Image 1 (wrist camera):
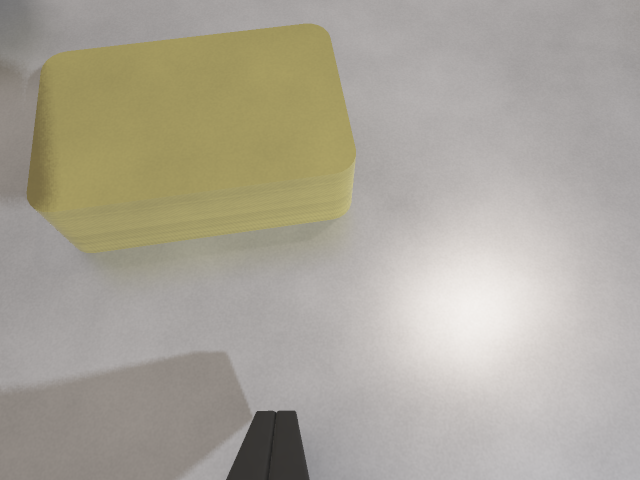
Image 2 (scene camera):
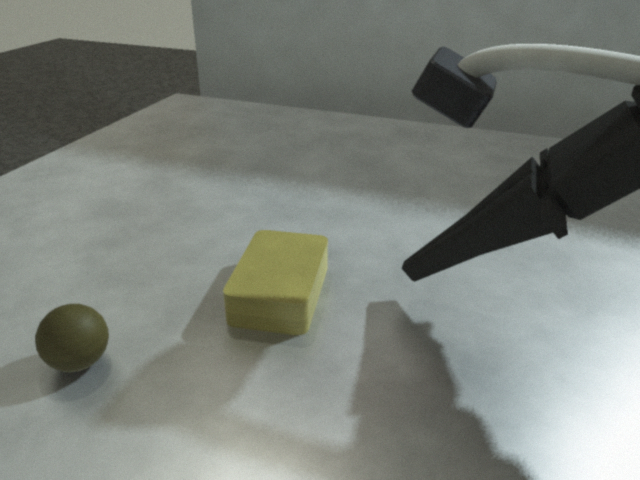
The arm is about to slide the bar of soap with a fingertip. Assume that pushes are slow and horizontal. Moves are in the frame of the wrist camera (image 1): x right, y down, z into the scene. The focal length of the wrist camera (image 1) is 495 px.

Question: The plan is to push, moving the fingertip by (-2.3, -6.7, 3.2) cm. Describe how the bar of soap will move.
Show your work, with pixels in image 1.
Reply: The push goes from (278, 432) to (206, 155).
In image 1, it goes mostly up.
The center of mass is at (201, 136). Projected to the push's height, it's at (195, 121).
The push's line passes through the center of mass.
Pushing up, through the center of mass, slides it with almost no turn.
Answer: It slides along with almost no turn.

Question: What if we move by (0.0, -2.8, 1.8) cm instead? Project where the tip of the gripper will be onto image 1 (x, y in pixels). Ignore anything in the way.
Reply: (283, 298)

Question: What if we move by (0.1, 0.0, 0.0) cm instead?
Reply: (284, 432)

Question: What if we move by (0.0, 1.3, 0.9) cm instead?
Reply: (281, 471)
